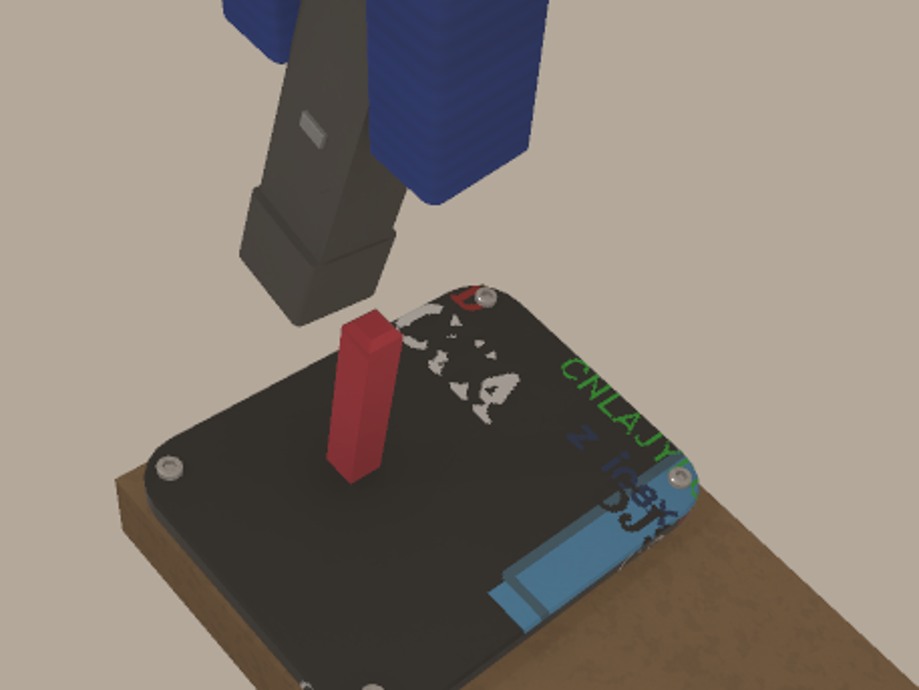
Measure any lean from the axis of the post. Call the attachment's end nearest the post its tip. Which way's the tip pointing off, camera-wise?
Away from the camera.

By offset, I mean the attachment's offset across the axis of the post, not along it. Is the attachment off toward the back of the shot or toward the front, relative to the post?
Toward the back

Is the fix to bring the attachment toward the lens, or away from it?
Toward the lens, 2 mm.

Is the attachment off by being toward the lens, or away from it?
Away from the lens, 2 mm.

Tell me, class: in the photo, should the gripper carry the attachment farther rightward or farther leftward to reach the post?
It should carry it farther rightward.

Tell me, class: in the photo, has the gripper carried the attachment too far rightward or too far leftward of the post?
It has carried it too far leftward.

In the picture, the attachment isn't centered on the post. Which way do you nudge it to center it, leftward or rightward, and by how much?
Rightward, 10 mm

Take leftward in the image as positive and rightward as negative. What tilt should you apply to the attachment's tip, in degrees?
-9°

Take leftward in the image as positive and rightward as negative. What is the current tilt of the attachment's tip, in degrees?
9°

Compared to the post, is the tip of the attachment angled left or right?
Left.
